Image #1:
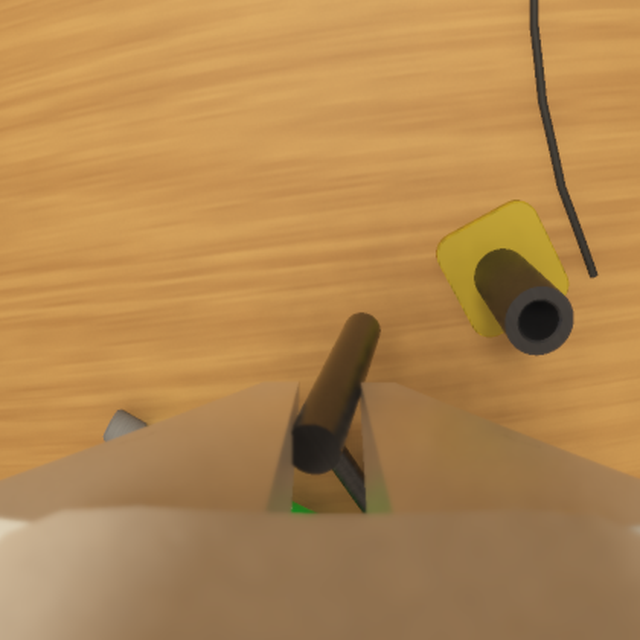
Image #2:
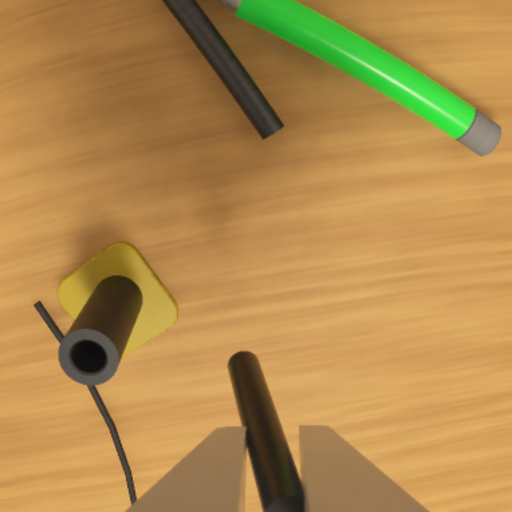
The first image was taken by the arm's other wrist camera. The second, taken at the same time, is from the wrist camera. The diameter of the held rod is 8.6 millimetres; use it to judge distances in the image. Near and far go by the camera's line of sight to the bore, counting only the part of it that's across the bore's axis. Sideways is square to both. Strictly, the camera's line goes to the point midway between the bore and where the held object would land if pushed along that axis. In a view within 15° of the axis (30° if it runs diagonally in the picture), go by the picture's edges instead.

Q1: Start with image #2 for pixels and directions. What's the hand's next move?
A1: Swing the held rod's back end 7° to the left, pivoting on its leading end. Move the held rod 42 mm to the left and 14 mm away from the viewer. Then guide it straight in.

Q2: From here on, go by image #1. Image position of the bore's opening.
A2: (539, 321)

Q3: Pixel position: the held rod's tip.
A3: (362, 330)

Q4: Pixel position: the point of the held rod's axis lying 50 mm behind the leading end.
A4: (324, 421)

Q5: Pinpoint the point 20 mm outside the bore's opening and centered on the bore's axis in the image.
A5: (561, 348)

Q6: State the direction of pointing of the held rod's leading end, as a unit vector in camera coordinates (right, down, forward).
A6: [0.15, -0.23, 0.96]

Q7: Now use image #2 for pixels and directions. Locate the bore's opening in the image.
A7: (88, 357)

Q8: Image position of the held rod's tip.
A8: (243, 365)

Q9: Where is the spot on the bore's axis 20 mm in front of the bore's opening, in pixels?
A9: (71, 391)

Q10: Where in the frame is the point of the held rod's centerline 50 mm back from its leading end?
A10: (277, 479)

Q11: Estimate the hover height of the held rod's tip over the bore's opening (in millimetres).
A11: 9 mm

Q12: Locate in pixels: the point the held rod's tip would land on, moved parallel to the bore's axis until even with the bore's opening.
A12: (243, 350)

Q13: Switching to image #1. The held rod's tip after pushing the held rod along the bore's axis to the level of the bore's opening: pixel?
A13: (362, 318)

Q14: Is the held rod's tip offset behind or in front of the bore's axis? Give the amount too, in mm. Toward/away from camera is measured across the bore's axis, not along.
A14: in front, 19 mm
